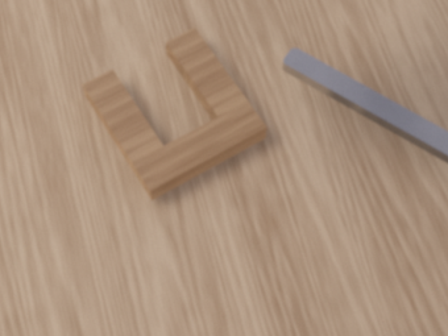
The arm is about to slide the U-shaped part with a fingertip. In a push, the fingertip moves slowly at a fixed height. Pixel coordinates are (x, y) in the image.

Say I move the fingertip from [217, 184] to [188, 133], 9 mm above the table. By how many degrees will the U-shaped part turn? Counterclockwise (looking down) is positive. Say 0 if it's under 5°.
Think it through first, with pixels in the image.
In the image, it goes mostly up.
The center of mass is at [178, 118].
The push's line passes through the center of mass.
Pushing up, through the center of mass, slides it with almost no turn.
Answer: 0
